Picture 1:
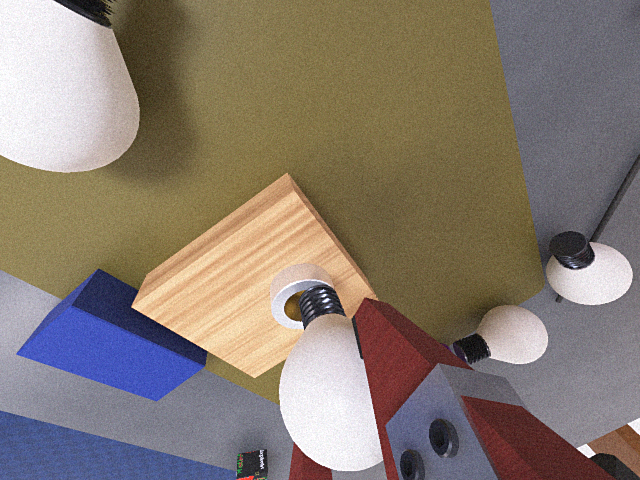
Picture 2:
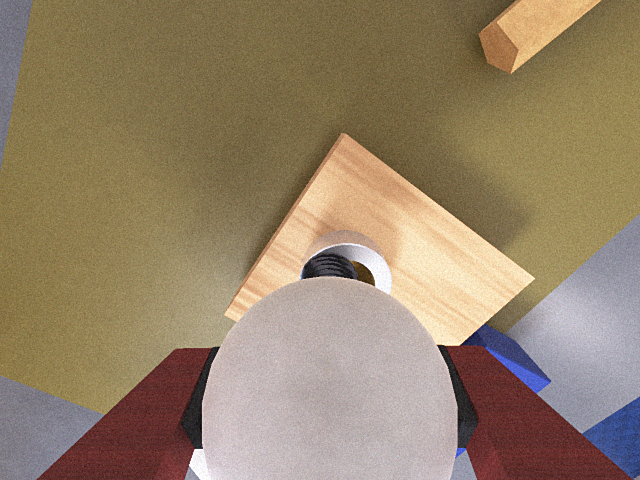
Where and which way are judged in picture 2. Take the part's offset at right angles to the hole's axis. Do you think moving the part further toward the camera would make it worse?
Yes
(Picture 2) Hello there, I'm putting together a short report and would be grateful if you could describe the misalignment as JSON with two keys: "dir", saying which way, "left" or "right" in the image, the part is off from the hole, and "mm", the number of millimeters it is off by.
{"dir": "left", "mm": 4.6}
